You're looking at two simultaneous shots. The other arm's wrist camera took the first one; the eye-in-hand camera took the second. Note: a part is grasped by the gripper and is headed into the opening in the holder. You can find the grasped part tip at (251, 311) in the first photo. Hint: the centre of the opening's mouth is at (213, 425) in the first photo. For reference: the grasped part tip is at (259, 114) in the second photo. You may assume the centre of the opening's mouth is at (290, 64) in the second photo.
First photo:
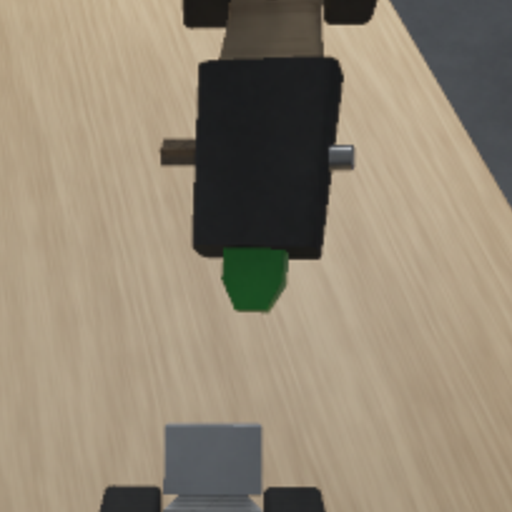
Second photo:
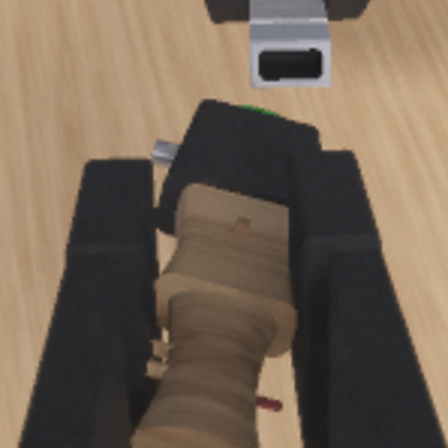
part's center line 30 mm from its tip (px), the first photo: (270, 80)
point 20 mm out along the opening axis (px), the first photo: (214, 265)
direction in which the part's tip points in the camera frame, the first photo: [-0.08, 0.99, -0.08]
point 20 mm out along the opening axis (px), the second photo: (295, 116)
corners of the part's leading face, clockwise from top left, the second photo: (245, 104), (276, 112), (272, 124), (242, 116)
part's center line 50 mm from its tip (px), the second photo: (223, 312)
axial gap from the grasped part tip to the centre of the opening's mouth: 14.6 mm
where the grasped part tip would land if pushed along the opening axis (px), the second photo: (258, 76)
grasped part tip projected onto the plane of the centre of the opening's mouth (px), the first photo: (251, 426)
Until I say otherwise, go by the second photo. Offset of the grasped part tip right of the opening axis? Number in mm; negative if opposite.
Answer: -4.7
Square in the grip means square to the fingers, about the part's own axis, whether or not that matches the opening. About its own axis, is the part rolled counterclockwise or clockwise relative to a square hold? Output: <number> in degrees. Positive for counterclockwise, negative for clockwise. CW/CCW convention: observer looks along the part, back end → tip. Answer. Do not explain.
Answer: -16
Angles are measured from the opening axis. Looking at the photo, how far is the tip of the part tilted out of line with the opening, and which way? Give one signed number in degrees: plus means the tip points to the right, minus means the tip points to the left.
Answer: 4°
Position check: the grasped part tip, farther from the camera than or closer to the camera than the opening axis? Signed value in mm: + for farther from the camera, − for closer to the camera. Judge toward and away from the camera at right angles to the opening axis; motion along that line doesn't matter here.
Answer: 1.5
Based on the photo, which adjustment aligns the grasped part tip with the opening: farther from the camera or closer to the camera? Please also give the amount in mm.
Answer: closer, 1.5 mm
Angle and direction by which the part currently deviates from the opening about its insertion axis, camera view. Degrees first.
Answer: 16° clockwise
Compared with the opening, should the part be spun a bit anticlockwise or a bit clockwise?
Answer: anticlockwise
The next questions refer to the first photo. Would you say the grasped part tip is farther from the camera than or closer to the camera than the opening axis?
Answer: farther
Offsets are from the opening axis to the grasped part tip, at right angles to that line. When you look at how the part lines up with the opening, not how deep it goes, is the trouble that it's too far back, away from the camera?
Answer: Yes
